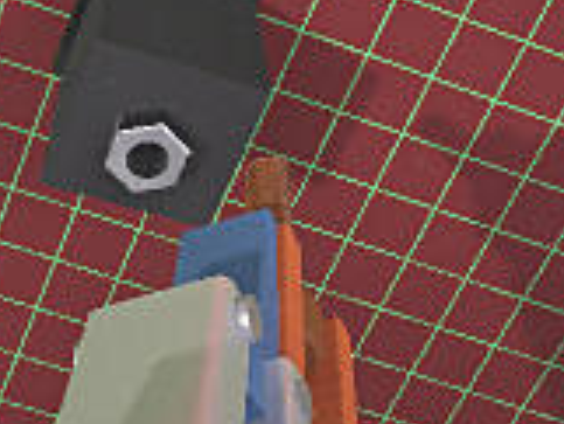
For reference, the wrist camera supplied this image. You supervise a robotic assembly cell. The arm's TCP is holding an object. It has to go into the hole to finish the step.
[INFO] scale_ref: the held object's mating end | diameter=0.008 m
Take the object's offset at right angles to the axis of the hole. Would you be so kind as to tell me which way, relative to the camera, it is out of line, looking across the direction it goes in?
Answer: Toward the camera
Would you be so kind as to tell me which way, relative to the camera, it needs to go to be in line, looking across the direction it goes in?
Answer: Away from the camera
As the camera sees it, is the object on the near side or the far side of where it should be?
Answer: the near side
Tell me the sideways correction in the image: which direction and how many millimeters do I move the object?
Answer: Left, 21.4 mm
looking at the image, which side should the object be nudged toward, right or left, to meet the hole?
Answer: left
